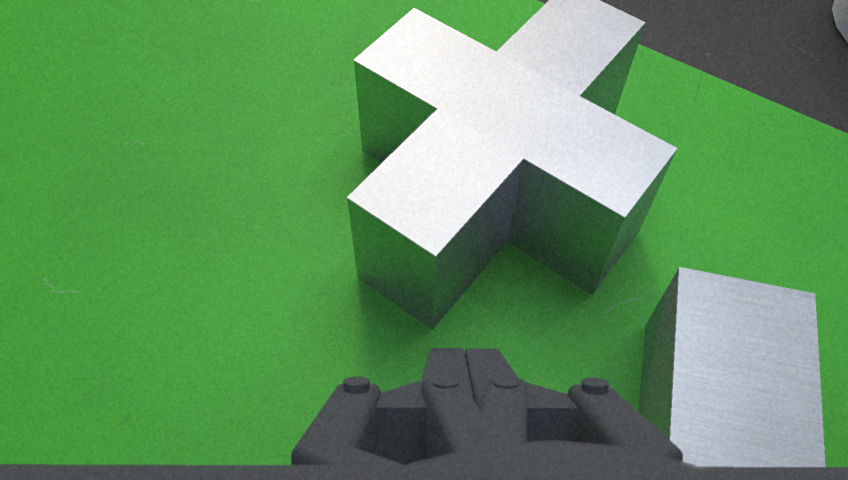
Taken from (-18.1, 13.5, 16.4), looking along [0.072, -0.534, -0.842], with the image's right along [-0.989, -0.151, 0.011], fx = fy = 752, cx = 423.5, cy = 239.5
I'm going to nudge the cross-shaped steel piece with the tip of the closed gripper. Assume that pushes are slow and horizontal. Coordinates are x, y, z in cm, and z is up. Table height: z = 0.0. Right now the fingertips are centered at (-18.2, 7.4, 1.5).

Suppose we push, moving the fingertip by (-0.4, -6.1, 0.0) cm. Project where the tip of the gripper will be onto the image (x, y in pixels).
(510, 158)

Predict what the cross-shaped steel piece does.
It slides along with almost no turn.
